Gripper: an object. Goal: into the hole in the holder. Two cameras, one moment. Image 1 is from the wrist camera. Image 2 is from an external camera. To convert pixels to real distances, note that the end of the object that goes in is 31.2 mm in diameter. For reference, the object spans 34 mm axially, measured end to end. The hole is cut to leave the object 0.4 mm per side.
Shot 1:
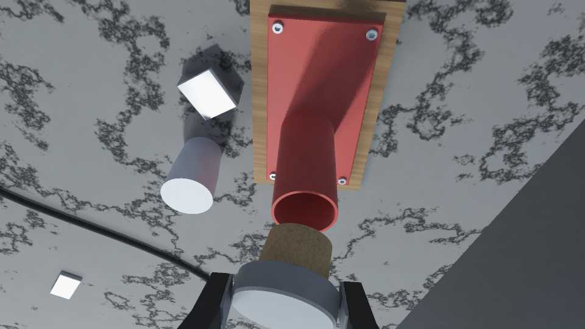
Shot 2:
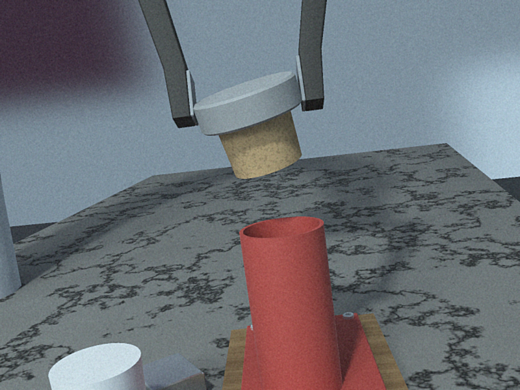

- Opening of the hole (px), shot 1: (304, 214)
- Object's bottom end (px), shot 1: (300, 241)
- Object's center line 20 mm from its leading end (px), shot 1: (289, 283)
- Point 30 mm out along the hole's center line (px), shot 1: (302, 263)
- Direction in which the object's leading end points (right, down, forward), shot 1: [0.24, -0.73, 0.64]
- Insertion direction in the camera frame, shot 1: [0.05, -0.67, 0.74]
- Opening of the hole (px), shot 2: (281, 227)
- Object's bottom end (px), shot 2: (268, 164)
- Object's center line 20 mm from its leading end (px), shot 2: (253, 119)
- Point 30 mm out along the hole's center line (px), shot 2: (271, 155)
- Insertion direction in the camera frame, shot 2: [0.13, 0.98, 0.18]
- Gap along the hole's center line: 25 mm
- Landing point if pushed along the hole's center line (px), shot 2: (276, 222)
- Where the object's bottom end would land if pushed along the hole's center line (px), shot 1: (301, 200)

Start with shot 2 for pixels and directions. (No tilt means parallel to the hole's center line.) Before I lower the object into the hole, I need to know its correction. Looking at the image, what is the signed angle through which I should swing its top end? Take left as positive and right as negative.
-11°

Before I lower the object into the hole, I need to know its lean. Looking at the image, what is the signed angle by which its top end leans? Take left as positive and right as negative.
11°

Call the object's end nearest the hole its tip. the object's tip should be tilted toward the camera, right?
yes

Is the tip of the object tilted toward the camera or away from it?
away

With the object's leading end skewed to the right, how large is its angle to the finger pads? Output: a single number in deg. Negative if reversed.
+11

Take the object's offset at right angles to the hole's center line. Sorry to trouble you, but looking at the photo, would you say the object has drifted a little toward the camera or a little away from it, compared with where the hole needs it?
away

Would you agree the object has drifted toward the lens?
No

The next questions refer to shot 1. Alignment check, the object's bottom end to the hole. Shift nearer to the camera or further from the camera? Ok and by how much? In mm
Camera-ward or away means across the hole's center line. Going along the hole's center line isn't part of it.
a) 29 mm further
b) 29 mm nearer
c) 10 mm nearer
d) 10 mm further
d

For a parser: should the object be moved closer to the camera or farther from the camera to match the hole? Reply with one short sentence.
It should be moved farther from the camera.
